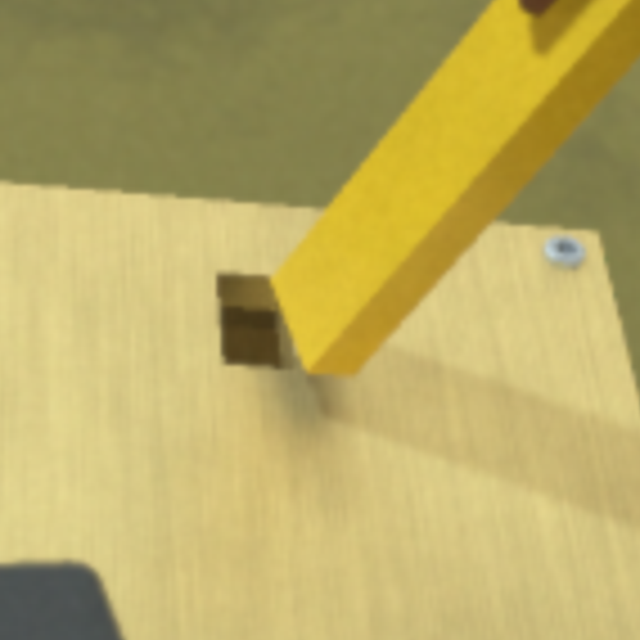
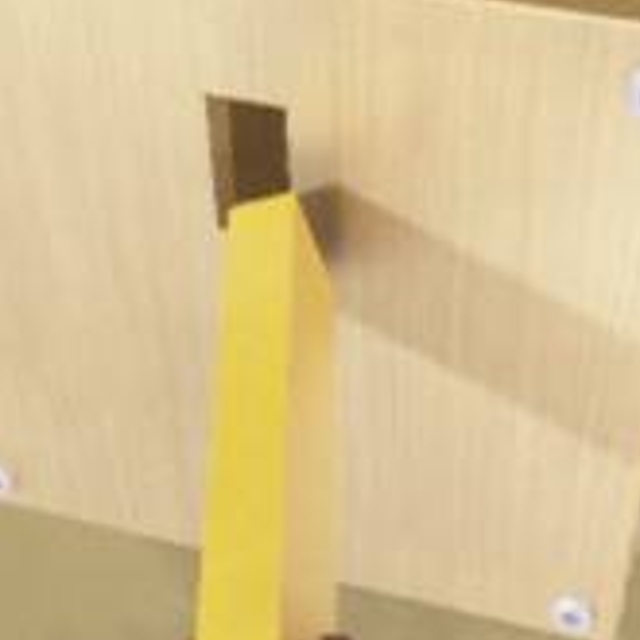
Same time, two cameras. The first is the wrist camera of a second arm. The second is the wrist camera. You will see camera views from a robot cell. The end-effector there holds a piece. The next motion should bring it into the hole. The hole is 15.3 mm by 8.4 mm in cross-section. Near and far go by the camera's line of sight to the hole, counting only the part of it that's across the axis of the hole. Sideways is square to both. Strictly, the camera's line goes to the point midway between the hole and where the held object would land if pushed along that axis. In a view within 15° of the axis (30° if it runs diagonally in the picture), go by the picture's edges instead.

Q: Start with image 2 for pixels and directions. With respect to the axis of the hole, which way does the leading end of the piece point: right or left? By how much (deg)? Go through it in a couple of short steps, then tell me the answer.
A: Leading end at (285, 250)
30 mm back along its center line: (276, 469)
If it were straight, that would be at (167, 450)
The difference has a component of 101.0 px right
At about 11.62 px/mm, that's 101.0 / 11.62 = 8.7 mm
Its back end leans asin(8.7 / 30) = 17° that way, so its leading end points left
Answer: 17 deg left

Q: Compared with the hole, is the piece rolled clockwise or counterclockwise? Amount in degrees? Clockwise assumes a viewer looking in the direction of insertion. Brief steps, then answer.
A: Across its leading end, its midline runs from (261, 256) to (308, 244)
Matched to the hole, that would run from (260, 250) to (309, 249)
So it's rolled about 16° counterclockwise
Answer: 16 deg counterclockwise

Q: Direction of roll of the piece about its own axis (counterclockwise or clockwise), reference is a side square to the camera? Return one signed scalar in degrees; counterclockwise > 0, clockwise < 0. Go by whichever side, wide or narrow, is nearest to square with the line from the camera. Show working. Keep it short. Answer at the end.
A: Across its leading end, its midline runs from (261, 256) to (308, 244)
Square to the camera, that would run from (260, 248) to (309, 251)
So it's rolled about 21° counterclockwise
Answer: 21

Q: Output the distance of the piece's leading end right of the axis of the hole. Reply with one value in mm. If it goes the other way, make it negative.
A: 6.9

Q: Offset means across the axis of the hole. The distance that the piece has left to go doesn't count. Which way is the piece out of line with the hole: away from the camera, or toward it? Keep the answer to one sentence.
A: It is out of line away from the camera.

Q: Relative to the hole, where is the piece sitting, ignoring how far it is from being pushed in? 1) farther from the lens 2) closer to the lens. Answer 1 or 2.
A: 1

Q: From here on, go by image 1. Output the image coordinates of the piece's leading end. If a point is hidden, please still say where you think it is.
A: (308, 331)

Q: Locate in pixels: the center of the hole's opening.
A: (254, 320)

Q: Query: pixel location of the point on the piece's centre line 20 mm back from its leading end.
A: (405, 216)

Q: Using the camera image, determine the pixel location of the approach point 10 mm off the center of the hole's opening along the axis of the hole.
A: (272, 257)

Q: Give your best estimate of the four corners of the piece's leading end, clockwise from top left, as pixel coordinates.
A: (274, 289), (309, 293), (342, 375), (306, 371)

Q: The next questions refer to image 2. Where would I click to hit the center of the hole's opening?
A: (250, 170)

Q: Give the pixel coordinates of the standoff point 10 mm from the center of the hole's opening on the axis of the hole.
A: (212, 228)

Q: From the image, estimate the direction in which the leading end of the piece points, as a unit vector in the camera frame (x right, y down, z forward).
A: [-0.01, -0.79, 0.62]

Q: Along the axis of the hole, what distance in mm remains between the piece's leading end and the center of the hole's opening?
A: 4.2 mm

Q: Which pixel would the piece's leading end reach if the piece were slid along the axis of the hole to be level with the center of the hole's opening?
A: (299, 226)

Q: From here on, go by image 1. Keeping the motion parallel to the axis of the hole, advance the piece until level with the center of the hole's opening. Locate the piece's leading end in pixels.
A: (300, 357)
